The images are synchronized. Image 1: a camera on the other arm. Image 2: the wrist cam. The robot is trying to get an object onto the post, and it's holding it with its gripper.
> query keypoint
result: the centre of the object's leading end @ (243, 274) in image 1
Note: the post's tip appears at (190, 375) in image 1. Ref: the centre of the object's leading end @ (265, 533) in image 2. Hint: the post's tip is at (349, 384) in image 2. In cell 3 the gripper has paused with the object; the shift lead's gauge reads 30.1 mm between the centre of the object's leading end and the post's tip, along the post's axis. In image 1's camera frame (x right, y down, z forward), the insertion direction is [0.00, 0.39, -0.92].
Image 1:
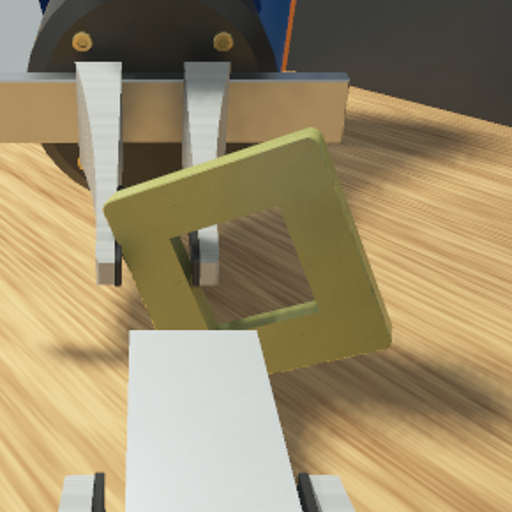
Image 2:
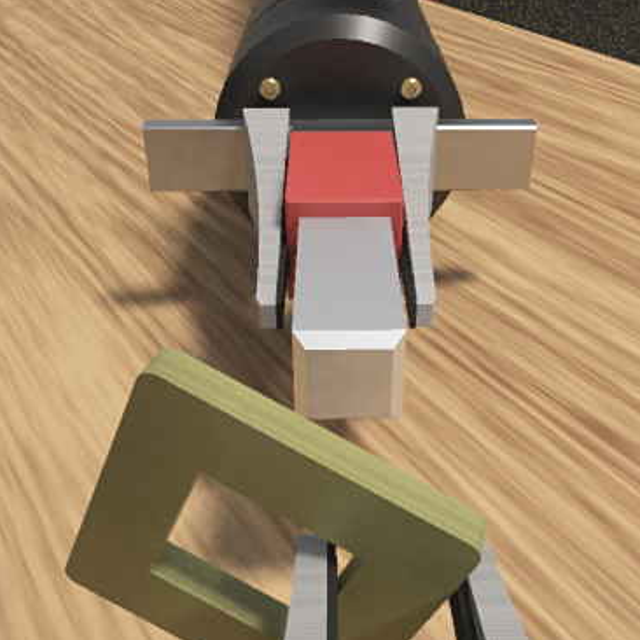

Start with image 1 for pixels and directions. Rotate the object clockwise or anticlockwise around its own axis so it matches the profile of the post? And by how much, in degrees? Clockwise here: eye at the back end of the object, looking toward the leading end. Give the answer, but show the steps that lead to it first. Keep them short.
Across its leading end, its midline runs from (142, 302) to (356, 244)
Matched to the post, that would run from (133, 260) to (362, 290)
So it's rolled about 24° clockwise
So: Anticlockwise, 24°
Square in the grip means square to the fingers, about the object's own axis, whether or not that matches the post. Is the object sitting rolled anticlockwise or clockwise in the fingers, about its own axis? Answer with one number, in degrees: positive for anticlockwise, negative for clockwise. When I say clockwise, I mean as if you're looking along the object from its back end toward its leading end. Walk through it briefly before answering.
Across its leading end, its midline runs from (142, 302) to (356, 244)
Square in the fingers, that would run from (133, 260) to (362, 290)
So it's rolled about 24° clockwise
So: -24
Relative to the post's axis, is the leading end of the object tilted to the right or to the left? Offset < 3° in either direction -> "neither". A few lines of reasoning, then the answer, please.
Leading end at (243, 274)
10 mm back along its center line: (253, 251)
If it were straight, that would be at (237, 250)
The difference has a component of 15.5 px to the right
At about 5.5 px/mm, that's 15.5 / 5.5 = 2.8 mm
Its back end leans asin(2.8 / 10) = 16° that way, so its leading end points to the left
So: Left
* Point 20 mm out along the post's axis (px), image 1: (184, 307)
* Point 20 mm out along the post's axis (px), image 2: (352, 478)
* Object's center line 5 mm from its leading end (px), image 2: (250, 566)
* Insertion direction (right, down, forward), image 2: [-0.02, -0.53, 0.85]
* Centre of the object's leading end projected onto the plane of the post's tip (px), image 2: (277, 380)
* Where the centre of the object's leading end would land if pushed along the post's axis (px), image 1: (268, 370)
